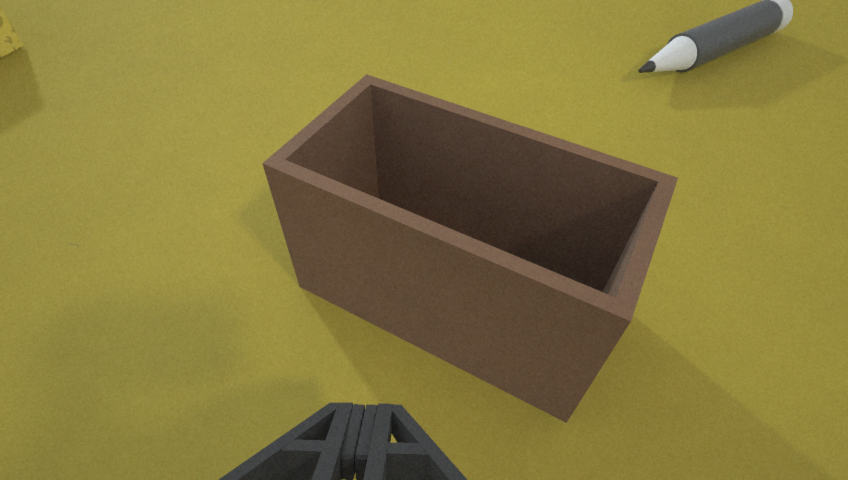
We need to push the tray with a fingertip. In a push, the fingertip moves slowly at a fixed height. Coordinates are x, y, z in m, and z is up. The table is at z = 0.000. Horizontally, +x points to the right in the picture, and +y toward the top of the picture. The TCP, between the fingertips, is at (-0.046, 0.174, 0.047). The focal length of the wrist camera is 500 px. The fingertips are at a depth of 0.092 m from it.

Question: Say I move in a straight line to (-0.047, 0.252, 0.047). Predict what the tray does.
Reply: It slides, and turns clockwise by about 35° (seen from above).

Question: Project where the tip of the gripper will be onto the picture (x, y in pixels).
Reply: (382, 142)

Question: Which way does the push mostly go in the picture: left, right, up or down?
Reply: up
